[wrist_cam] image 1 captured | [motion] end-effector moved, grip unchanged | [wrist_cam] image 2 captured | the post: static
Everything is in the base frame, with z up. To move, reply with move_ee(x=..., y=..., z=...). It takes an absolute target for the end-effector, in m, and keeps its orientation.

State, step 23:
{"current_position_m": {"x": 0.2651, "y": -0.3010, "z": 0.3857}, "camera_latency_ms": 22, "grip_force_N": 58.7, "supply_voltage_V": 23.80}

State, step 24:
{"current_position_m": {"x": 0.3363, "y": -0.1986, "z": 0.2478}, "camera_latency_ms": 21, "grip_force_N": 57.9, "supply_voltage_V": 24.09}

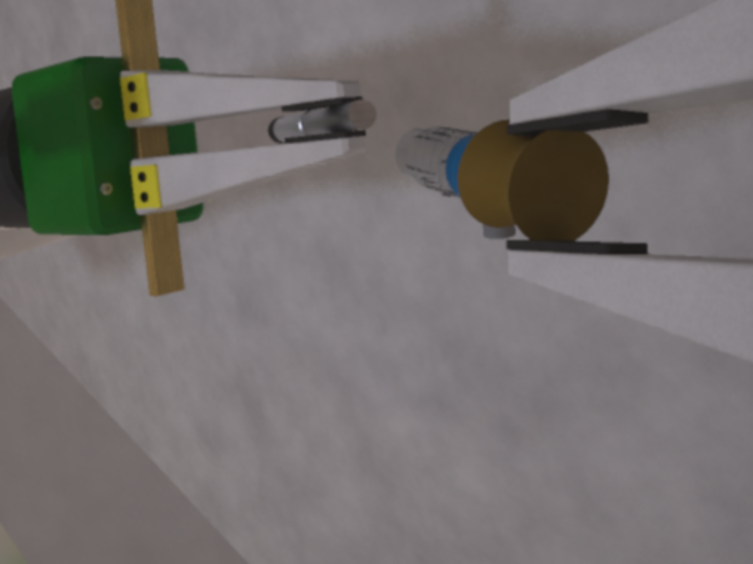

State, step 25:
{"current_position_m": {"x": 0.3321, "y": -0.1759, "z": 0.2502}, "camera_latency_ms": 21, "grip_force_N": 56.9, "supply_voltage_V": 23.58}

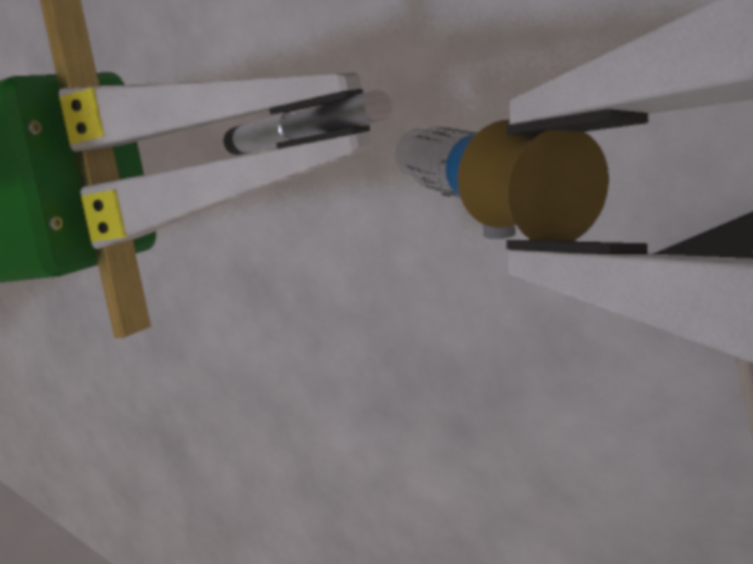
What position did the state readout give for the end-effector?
{"x": 0.3321, "y": -0.1759, "z": 0.2502}
